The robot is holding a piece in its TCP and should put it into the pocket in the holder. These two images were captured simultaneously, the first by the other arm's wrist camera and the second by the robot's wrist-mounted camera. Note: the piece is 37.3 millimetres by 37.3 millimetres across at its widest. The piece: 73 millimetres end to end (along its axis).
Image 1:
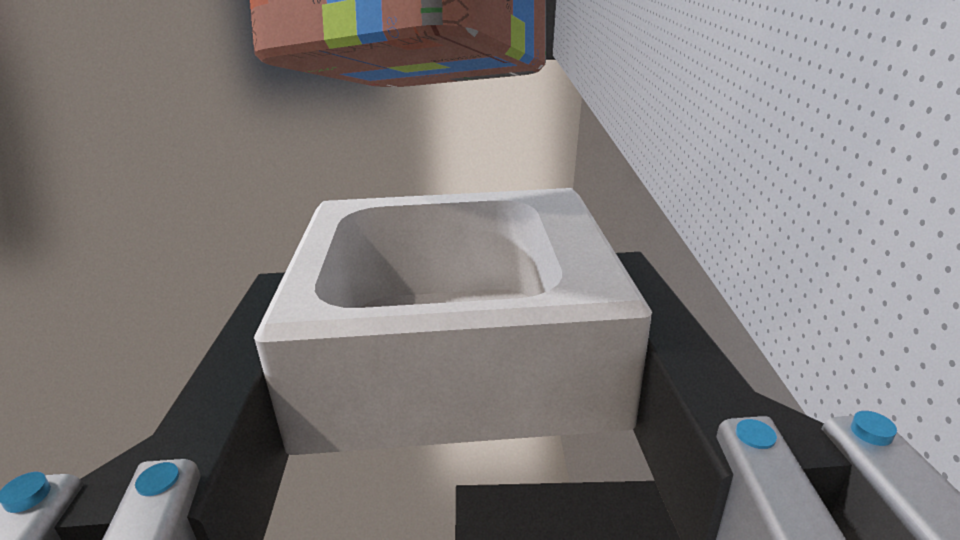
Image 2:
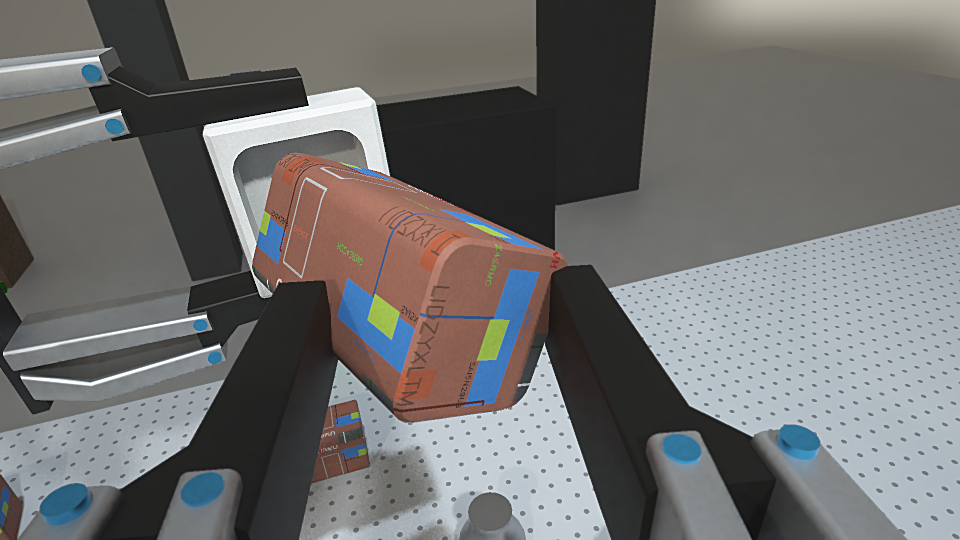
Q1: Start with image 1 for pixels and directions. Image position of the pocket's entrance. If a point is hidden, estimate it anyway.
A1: [439, 244]
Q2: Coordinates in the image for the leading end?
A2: [410, 67]
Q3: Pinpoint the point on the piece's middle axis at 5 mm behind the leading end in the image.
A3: [409, 35]
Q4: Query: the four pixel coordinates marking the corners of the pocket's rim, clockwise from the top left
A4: [343, 208], [532, 198], [572, 294], [305, 311]
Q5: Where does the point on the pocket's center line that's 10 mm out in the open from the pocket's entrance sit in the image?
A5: [435, 195]
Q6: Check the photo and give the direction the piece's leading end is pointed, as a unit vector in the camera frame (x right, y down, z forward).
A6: [0.02, 0.98, 0.18]
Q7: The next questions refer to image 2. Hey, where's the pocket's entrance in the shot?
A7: [310, 199]
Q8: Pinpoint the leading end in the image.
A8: [325, 225]
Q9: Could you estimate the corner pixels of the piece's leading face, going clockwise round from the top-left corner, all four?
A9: [280, 151], [392, 177], [362, 285], [250, 278]
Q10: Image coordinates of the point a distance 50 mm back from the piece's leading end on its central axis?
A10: [423, 290]
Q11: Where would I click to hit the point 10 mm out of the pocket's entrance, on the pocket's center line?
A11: [314, 209]
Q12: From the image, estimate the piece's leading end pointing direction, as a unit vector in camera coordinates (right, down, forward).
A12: [-0.64, -0.35, 0.69]
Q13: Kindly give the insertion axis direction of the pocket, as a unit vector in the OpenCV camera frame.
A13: [-0.36, -0.43, 0.83]
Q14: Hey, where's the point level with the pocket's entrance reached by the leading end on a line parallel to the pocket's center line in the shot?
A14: [313, 190]
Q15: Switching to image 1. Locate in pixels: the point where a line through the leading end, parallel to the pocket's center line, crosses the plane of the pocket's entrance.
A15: [425, 242]
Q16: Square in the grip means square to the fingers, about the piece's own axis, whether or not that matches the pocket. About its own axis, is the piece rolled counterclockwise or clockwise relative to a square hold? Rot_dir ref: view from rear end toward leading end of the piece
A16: Clockwise
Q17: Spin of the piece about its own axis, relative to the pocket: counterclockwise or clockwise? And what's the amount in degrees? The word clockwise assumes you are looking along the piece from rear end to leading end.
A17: Clockwise, 29.5 degrees
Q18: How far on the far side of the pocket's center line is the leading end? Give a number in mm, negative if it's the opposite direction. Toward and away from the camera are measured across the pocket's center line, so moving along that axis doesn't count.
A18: 1.5
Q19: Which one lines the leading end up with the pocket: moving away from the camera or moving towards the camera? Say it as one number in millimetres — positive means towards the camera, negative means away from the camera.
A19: 1.5
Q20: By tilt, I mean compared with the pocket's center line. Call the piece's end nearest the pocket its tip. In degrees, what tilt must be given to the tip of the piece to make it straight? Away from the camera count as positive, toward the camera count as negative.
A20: +18.4°
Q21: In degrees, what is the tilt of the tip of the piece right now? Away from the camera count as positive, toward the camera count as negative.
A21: -18.4°
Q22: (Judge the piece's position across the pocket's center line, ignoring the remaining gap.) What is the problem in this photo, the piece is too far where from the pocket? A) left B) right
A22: A
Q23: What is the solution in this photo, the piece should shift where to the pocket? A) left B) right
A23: B
